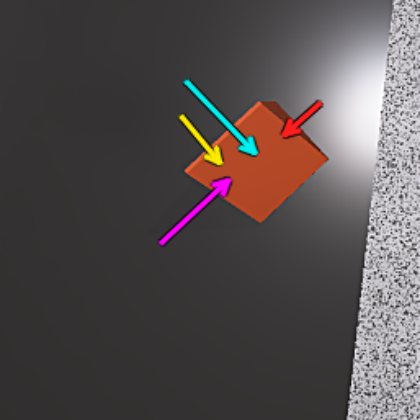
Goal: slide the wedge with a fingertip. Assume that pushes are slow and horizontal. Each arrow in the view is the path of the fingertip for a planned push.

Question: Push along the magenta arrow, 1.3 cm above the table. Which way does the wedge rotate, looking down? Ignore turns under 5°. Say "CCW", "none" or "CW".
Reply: none
